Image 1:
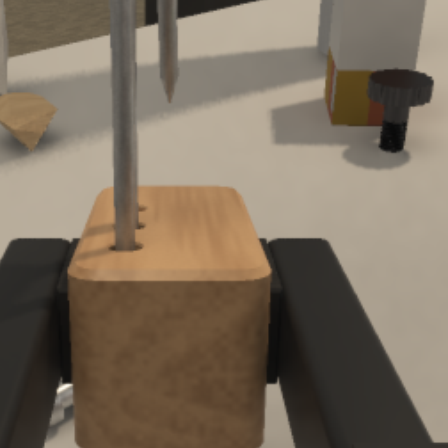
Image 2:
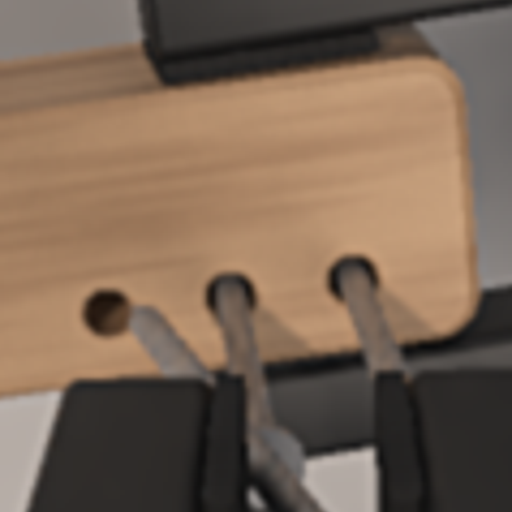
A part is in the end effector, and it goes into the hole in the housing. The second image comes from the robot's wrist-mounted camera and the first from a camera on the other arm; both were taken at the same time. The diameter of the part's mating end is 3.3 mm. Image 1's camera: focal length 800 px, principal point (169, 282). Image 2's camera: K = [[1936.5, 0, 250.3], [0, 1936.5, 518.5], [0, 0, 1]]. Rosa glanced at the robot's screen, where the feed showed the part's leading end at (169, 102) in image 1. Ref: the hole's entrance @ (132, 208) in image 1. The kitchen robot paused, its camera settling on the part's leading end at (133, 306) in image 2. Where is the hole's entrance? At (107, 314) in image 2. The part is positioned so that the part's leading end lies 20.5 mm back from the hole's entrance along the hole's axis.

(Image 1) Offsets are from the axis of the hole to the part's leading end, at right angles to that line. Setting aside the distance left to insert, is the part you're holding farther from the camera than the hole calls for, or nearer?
Nearer

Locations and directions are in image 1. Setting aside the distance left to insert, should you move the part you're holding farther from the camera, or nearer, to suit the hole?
Farther

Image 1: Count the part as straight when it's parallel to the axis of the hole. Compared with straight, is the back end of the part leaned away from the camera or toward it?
Toward the camera

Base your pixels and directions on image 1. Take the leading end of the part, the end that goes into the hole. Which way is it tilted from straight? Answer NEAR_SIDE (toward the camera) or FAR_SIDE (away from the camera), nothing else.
FAR_SIDE

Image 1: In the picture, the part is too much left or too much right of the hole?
Too much right
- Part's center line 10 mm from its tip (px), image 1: (168, 47)
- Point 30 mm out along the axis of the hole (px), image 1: (130, 47)
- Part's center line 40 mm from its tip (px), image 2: (254, 459)
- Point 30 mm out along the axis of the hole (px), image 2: (108, 416)
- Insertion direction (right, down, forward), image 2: [-0.07, -0.41, 0.91]
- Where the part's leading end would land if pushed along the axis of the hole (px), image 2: (131, 246)
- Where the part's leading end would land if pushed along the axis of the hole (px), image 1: (169, 212)
